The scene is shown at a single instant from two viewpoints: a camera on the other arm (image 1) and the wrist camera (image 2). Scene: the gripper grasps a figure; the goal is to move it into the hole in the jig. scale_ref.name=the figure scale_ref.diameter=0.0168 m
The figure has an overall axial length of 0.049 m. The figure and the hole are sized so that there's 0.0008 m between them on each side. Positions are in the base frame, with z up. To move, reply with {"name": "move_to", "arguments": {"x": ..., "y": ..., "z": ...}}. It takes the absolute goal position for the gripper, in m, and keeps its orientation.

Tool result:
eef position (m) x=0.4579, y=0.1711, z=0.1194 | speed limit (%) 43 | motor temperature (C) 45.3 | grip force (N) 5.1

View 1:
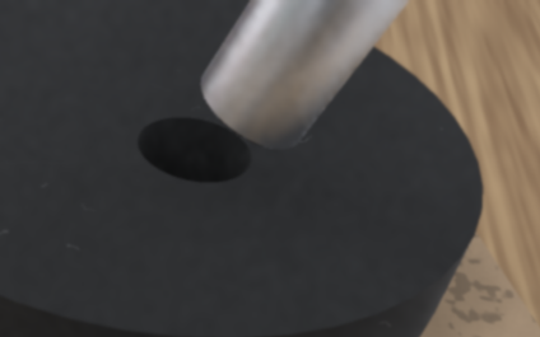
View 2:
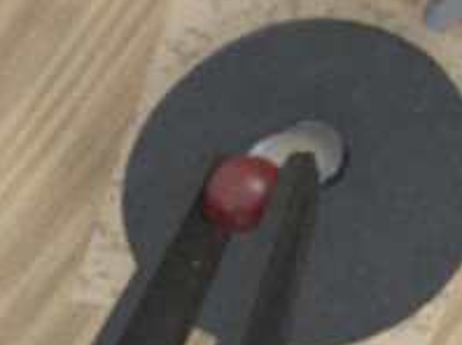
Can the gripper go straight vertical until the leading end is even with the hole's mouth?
{"name": "move_to", "arguments": {"x": 0.4579, "y": 0.1711, "z": 0.1073}}
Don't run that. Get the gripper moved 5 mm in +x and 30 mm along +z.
{"name": "move_to", "arguments": {"x": 0.4629, "y": 0.1711, "z": 0.1494}}
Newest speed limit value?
43%
